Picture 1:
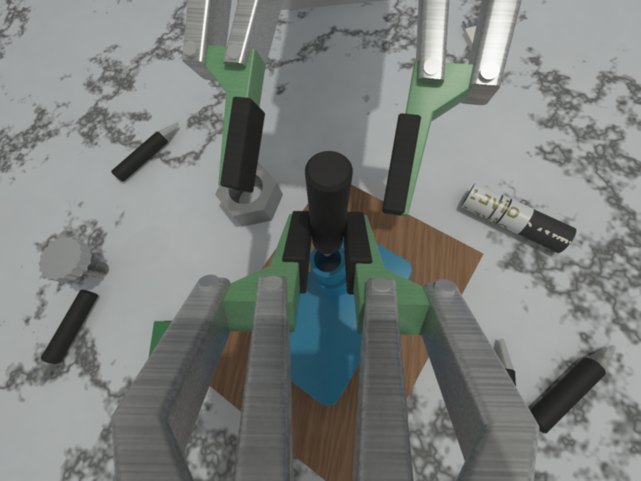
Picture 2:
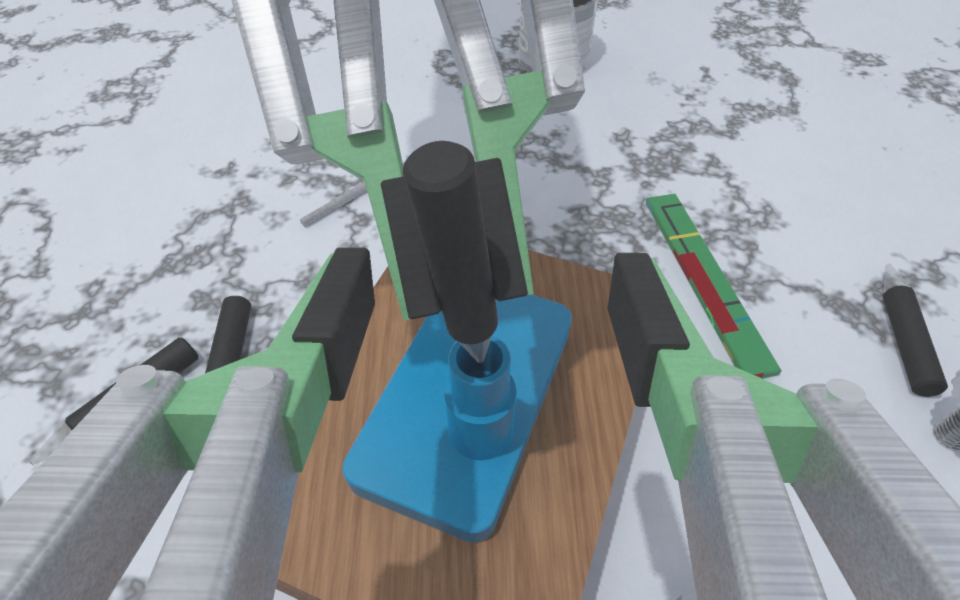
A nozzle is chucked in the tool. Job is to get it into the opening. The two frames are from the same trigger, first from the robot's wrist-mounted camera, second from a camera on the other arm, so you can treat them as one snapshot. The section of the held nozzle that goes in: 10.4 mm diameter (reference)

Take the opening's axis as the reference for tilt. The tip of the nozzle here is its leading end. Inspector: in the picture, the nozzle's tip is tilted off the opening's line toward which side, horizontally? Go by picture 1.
Left
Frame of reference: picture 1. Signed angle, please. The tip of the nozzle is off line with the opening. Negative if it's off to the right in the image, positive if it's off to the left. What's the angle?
6°
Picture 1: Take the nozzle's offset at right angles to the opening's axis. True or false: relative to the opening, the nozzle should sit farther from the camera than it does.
False
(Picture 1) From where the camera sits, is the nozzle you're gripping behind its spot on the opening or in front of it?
Behind
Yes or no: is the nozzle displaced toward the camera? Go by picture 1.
No
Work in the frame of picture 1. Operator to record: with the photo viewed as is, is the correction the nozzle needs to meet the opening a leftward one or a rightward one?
Leftward
